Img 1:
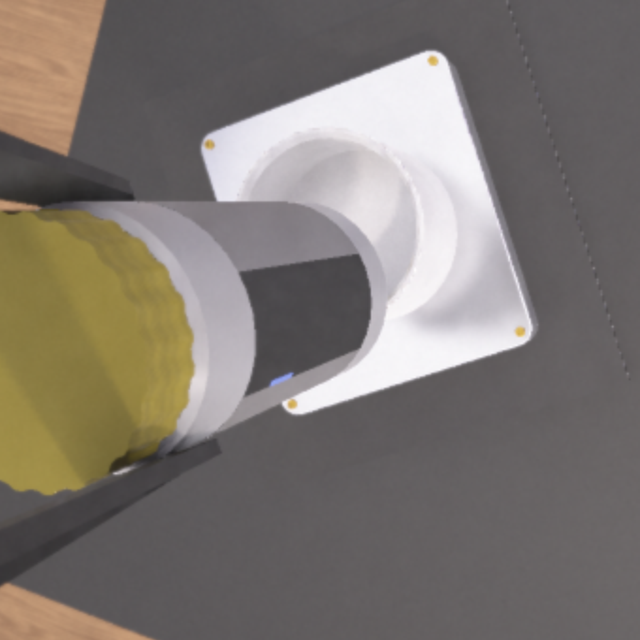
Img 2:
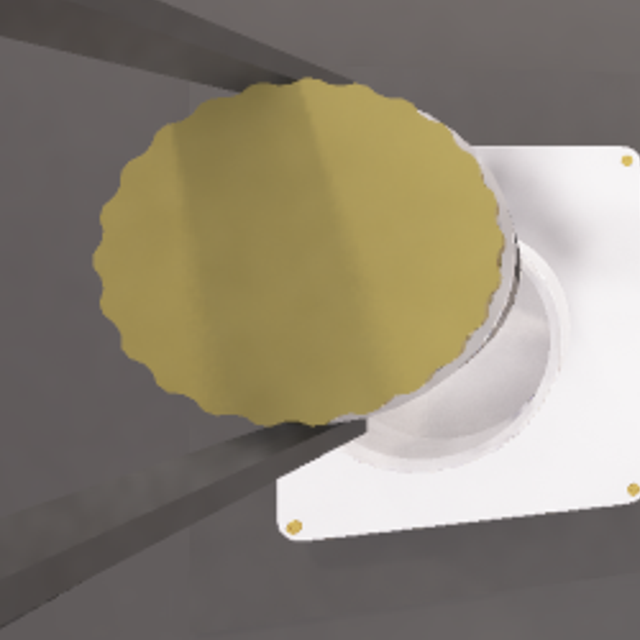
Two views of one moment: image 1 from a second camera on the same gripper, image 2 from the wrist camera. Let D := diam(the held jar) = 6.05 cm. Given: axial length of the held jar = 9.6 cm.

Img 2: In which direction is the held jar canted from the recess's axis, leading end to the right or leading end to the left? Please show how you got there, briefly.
Leading end at (402, 270)
50 mm back along its center line: (367, 262)
If it were straight, that would be at (342, 278)
The difference has a component of 24.4 px to the right
At about 5.21 px/mm, that's 24.4 / 5.21 = 4.7 mm
Its rear end leans asin(4.7 / 50) = 5° that way, so its leading end points to the left
Answer: Left

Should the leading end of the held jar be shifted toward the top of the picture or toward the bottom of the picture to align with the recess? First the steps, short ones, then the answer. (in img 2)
Leading end at (402, 270), recess at (429, 345)
Gap along the axis ≈ 28.6 mm
Pushed straight in, it lands at (426, 267)
Its miss has a component of 78.0 px toward the top of the picture
Scale that way ≈ 3.27 px/mm
Offset = 78.0 / 3.27 = 23.9 mm
Answer: Down

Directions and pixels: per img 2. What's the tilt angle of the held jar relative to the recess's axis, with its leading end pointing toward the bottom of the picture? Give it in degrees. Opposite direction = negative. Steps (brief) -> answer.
Leading end at (402, 270)
50 mm back along its center line: (367, 262)
If it were straight, that would be at (342, 278)
The difference has a component of 15.7 px toward the top of the picture
At about 4.63 px/mm, that's 15.7 / 4.63 = 3.4 mm
Its rear end leans asin(3.4 / 50) = 4° that way, so its leading end points toward the bottom of the picture
Answer: 4

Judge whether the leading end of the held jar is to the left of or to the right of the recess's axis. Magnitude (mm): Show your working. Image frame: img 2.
Leading end at (402, 270), recess at (429, 345)
Gap along the axis ≈ 28.6 mm
Pushed straight in, it lands at (426, 267)
Its miss has a component of 5.0 px to the left
Scale that way ≈ 3.59 px/mm
Offset = 5.0 / 3.59 = 1.4 mm
Answer: Left, 1.4 mm

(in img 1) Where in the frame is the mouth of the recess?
(326, 228)

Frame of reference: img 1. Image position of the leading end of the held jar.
(307, 291)

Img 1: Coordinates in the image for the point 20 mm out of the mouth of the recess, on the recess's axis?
(297, 226)

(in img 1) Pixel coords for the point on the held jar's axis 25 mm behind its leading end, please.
(258, 302)

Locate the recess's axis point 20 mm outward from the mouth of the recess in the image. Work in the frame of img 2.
(413, 354)

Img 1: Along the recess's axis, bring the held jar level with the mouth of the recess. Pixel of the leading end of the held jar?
(346, 288)
